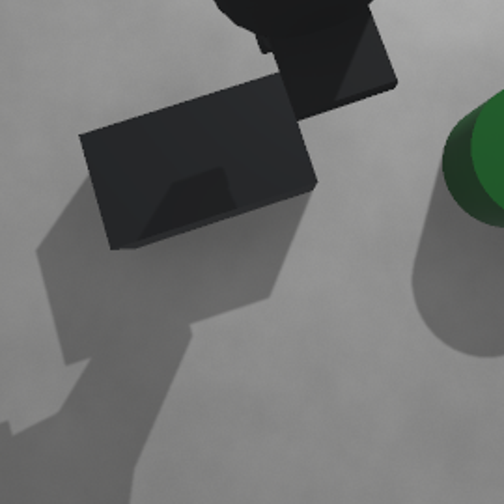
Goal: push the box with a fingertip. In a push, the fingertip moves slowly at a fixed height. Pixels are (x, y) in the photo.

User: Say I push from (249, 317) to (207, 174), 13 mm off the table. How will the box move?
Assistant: It slides along with almost no turn.
